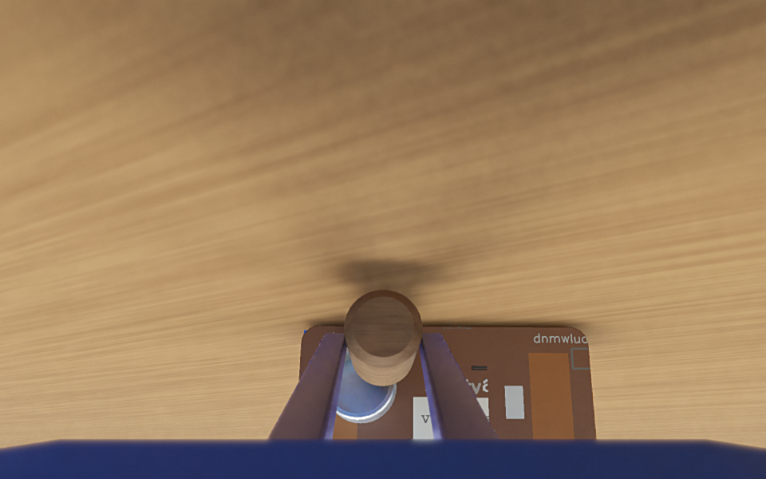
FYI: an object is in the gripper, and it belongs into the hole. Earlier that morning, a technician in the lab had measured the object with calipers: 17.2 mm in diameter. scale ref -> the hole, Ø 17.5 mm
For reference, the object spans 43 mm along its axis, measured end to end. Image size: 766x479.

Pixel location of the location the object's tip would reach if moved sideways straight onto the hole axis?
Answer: (356, 378)
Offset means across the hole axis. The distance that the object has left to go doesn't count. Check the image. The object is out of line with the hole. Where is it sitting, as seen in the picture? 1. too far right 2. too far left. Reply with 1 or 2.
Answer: 1
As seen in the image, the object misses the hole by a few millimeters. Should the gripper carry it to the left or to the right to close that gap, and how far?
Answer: To the left, 6.9 mm
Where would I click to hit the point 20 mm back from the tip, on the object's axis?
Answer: (382, 343)
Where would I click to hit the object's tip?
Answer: (382, 354)
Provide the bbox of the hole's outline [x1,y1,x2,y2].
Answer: [326, 350, 389, 413]
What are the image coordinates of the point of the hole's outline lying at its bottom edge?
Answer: (357, 413)
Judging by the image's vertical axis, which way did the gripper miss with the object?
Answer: Up
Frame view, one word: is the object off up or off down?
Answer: up
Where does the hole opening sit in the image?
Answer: (358, 381)
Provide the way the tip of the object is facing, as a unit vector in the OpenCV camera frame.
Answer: [-0.01, 0.30, 0.95]
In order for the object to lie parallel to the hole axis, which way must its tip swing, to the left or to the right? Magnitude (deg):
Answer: right, 3 degrees
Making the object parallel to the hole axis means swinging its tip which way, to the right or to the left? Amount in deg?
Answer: right, 3 degrees
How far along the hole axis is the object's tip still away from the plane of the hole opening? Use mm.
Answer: Can't tell exactly when looking along the axis: roughly 0 to 12 mm. A side view would settle it.
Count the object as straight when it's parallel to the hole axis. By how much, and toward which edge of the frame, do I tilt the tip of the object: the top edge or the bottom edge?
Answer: 3° toward the bottom edge
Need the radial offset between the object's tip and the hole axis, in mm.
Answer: 9.4 mm
